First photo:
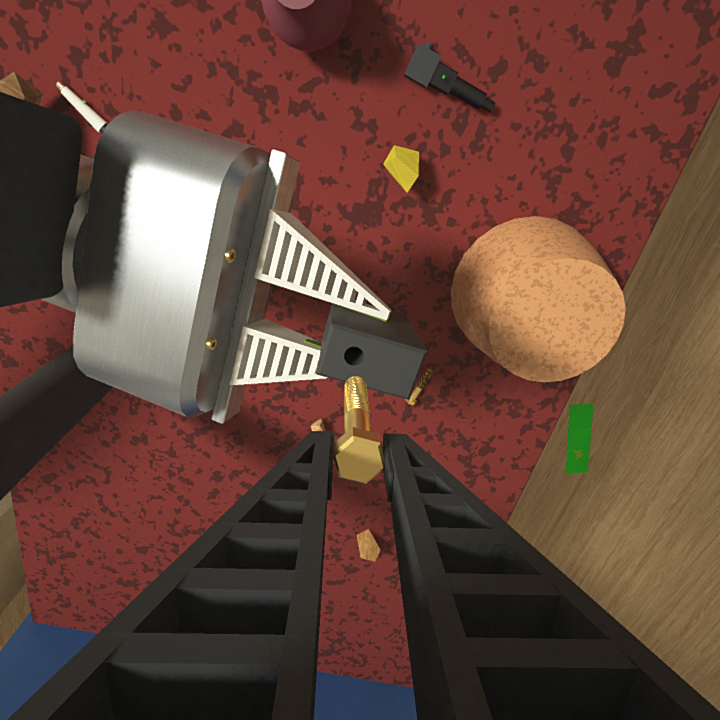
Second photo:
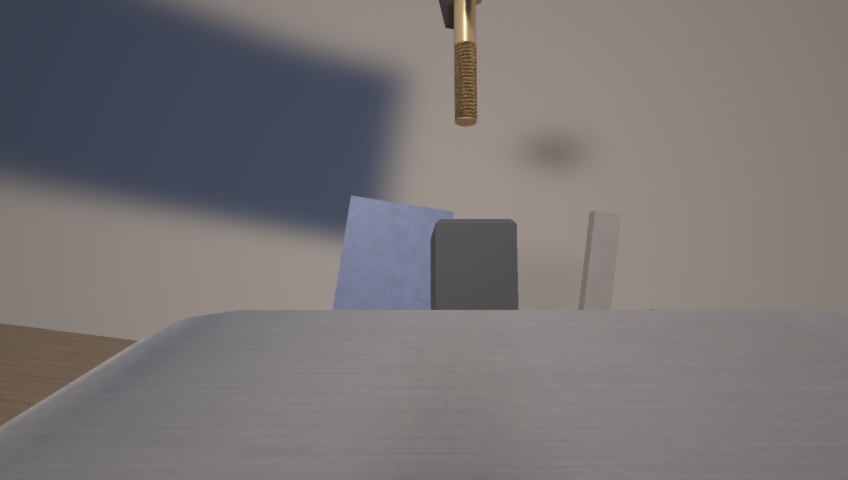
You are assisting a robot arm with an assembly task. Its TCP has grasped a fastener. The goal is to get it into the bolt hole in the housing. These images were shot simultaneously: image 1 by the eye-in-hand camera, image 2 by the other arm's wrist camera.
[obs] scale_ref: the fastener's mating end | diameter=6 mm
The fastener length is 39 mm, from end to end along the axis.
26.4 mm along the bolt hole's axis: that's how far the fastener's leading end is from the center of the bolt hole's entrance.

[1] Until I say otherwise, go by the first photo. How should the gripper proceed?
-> It's lined up and straight, so slide it straight in.
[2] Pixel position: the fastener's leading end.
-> (355, 386)
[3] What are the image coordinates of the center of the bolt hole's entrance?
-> (353, 356)
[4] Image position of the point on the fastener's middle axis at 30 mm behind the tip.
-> (358, 439)
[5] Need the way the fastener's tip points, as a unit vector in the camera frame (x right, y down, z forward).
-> [-0.03, -0.32, 0.95]
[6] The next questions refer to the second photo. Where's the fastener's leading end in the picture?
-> (466, 122)
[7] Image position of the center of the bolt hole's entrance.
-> (467, 224)
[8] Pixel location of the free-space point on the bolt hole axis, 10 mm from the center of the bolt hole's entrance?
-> (466, 185)
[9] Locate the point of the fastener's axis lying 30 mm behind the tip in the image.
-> (464, 12)
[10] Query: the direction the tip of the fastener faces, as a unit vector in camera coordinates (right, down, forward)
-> [0.00, 0.99, -0.10]
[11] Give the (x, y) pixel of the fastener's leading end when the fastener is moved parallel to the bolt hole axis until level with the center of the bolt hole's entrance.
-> (467, 224)
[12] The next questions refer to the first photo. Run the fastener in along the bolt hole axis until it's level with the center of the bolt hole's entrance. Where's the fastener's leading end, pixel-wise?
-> (353, 356)
